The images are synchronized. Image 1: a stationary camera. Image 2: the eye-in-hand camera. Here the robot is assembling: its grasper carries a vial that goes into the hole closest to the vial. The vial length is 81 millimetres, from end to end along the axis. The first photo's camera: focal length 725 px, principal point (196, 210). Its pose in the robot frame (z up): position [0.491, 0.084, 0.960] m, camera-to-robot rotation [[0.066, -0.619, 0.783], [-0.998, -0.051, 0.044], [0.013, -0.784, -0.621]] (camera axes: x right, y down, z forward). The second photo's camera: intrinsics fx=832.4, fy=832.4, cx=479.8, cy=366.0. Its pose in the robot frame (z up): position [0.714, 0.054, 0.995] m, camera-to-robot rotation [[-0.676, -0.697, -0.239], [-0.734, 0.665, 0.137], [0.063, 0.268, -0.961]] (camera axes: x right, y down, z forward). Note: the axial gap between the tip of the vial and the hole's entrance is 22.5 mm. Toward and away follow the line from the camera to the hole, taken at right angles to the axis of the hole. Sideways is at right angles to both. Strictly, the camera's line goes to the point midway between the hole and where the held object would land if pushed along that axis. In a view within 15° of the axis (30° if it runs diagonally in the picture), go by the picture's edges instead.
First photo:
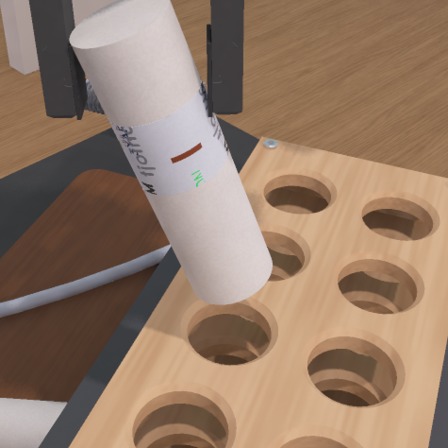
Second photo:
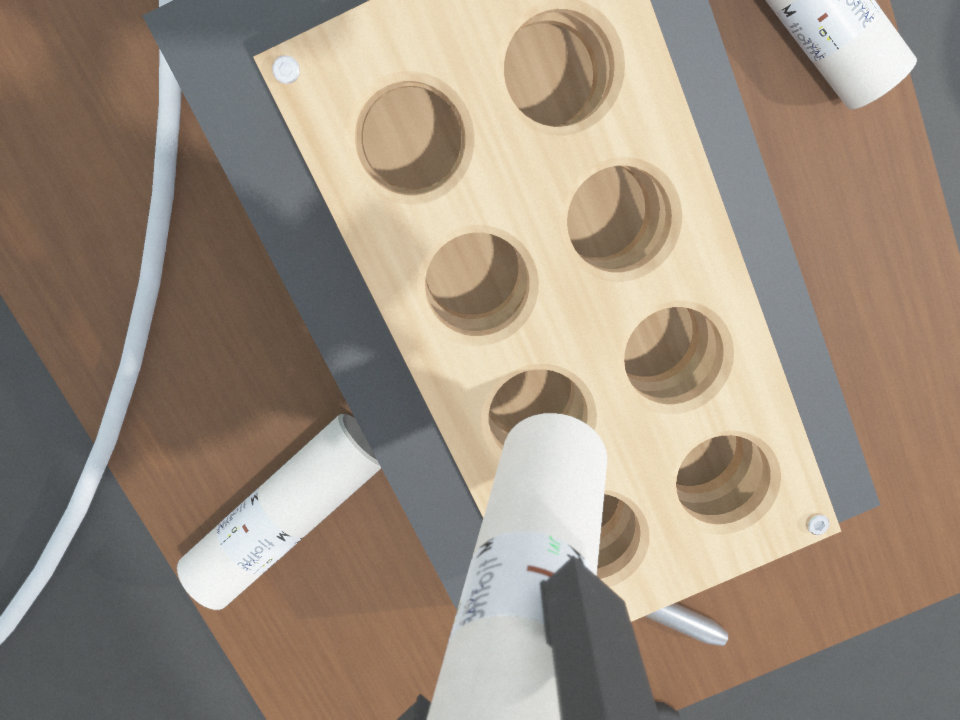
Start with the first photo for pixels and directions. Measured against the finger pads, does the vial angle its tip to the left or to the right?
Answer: right
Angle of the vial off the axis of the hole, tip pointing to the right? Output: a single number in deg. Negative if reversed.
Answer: 20
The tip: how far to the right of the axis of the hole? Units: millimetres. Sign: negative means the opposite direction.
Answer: 0.1
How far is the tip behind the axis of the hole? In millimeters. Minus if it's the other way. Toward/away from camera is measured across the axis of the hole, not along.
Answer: -0.9
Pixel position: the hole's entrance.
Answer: (229, 327)
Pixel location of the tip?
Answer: (232, 275)
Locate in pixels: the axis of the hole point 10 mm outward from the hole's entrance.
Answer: (230, 304)
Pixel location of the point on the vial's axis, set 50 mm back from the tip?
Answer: (170, 134)
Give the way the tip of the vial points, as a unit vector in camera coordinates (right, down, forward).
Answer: [0.34, 0.74, 0.58]
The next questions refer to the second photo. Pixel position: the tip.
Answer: (555, 454)
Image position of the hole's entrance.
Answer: (539, 419)
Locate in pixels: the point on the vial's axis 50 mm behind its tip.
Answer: (524, 617)
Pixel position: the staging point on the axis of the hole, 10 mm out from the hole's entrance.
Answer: (544, 433)
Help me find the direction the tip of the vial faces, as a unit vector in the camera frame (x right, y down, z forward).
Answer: [0.19, -0.49, 0.85]
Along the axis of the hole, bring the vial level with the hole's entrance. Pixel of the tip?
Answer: (541, 422)
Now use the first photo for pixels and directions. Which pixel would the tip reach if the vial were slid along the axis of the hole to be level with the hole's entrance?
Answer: (229, 329)
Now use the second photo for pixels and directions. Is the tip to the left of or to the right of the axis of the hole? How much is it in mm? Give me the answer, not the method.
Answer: right, 0.4 mm
